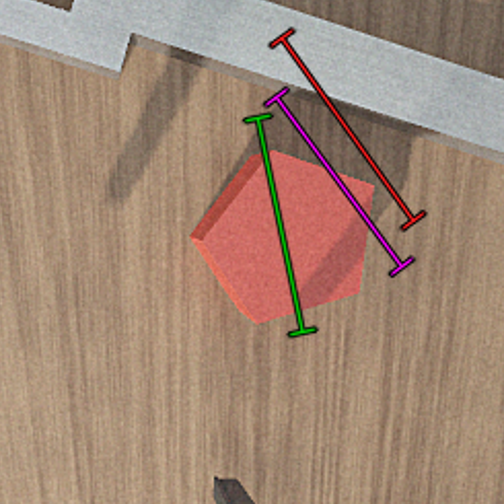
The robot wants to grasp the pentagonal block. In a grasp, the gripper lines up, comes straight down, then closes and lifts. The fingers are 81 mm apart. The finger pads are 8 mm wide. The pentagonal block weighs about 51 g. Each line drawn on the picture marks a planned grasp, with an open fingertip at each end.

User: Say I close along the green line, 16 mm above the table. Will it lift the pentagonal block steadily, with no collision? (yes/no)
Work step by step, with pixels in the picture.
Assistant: Open fingertips: (257, 118) and (302, 332)
Way in: clear.
The fingers overlap it by 7 mm from their tips.
Width at the pads: 57 mm
Once gripped, the pads press on it head-on.
Weight: about 51 g
Center of mass: (280, 238), 2 mm horizontally from the middle of where it's gripped
The pads can hold that.
Answer: yes
